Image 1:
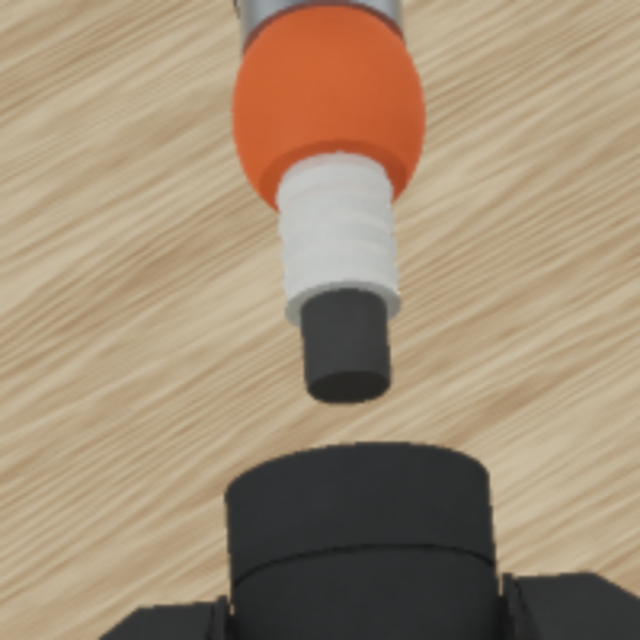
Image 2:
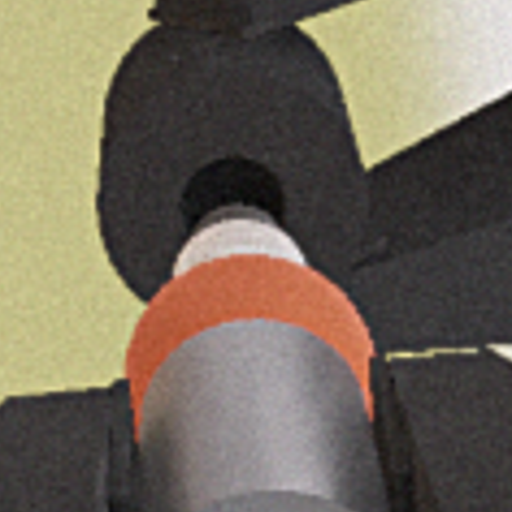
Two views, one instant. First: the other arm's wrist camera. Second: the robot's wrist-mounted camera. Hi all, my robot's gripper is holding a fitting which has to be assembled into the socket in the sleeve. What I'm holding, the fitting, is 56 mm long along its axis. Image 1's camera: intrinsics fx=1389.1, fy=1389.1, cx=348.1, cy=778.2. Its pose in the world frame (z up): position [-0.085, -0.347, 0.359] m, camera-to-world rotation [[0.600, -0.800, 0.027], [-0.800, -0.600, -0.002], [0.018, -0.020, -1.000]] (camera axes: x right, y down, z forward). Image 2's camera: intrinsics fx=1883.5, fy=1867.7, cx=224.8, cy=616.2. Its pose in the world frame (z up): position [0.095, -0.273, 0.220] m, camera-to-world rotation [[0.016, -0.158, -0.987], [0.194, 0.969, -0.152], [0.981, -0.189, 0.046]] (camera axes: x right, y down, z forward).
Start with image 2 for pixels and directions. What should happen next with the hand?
It's lined up and straight, so push it straight in.
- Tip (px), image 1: (349, 388)
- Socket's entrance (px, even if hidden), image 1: (356, 491)
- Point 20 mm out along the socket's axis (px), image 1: (340, 280)
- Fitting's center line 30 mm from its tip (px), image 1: (325, 81)
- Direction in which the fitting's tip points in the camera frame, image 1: [0.07, 0.99, -0.13]
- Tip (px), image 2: (236, 249)
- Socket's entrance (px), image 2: (232, 208)
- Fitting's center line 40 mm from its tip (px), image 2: (258, 475)
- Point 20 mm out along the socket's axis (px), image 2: (241, 297)
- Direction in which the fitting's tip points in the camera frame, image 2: [-0.03, -0.53, 0.85]
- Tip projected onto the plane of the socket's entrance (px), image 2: (232, 208)
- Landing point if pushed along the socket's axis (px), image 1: (356, 491)
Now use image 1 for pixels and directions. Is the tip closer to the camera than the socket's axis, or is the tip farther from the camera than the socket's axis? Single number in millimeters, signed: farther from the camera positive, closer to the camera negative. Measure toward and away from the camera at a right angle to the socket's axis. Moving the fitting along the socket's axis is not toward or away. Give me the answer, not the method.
0.0
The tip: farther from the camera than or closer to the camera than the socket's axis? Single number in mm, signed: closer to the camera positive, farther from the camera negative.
0.0
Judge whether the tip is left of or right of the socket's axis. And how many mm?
0.0 mm
